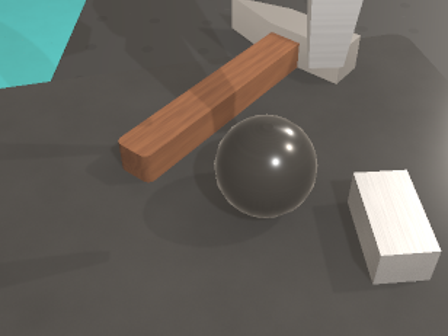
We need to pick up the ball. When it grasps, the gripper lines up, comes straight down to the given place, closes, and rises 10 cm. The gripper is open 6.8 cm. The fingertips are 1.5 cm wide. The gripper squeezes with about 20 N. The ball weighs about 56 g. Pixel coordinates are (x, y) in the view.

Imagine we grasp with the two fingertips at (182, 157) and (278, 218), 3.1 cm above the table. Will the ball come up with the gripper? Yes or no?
No
